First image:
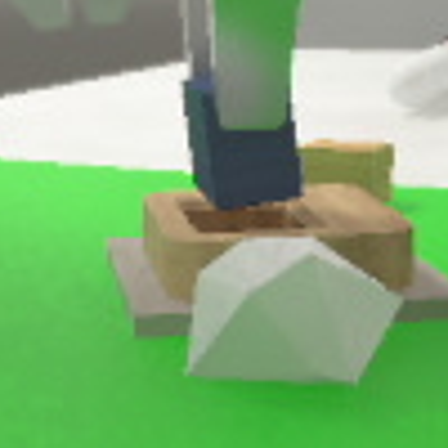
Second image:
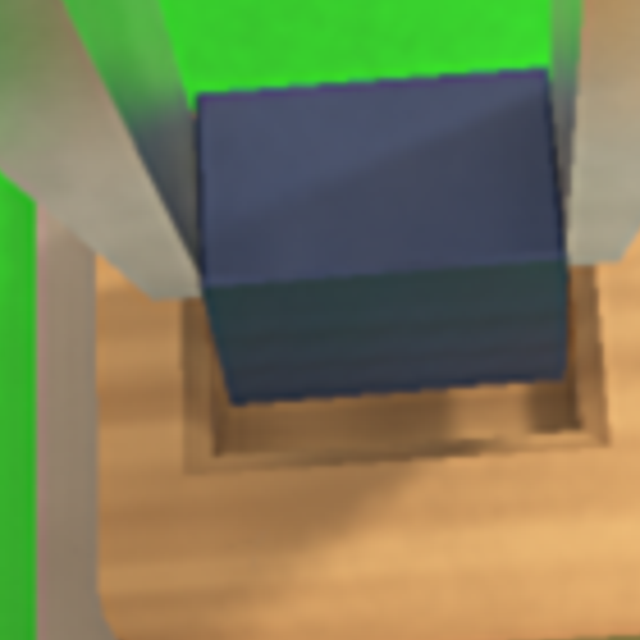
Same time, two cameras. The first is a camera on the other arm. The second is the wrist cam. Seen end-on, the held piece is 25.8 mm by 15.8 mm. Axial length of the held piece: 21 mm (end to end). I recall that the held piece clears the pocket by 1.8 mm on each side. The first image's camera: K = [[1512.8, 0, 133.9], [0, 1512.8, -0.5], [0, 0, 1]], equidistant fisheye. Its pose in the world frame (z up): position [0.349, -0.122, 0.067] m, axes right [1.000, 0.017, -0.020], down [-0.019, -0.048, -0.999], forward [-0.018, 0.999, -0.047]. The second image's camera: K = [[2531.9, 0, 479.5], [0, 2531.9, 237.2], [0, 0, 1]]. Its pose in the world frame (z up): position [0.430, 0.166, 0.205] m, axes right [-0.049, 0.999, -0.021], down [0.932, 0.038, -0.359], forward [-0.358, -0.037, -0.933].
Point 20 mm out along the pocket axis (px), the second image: (375, 228)
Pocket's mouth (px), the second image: (390, 319)

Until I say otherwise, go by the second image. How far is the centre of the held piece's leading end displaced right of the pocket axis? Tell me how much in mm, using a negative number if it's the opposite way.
+0.4

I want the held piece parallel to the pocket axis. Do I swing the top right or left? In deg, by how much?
1.2 deg left

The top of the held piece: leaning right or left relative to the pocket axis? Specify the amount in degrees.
1.2 deg right
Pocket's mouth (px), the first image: (247, 213)
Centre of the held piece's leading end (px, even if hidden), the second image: (392, 304)
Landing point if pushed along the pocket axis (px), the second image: (394, 319)
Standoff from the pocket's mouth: 3.6 mm

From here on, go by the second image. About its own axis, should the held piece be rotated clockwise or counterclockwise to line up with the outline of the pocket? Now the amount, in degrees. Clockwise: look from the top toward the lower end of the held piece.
0.9 deg clockwise
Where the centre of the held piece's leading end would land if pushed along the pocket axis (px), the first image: (247, 212)
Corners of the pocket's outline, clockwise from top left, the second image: (202, 219), (564, 194), (583, 424), (209, 449)

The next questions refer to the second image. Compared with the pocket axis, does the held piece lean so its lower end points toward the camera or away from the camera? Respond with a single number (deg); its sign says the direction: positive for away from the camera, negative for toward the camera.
-6.5

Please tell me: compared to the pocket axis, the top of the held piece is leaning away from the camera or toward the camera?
Away
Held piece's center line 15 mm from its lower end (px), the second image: (382, 214)
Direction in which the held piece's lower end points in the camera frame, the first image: [0.13, 0.99, 0.05]
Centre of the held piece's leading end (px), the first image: (247, 193)
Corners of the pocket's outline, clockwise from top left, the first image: (184, 201), (284, 197), (316, 225), (206, 231)
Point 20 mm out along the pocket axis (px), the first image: (246, 105)

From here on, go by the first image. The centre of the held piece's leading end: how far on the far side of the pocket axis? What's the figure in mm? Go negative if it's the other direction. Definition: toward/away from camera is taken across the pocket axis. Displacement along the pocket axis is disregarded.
+0.4
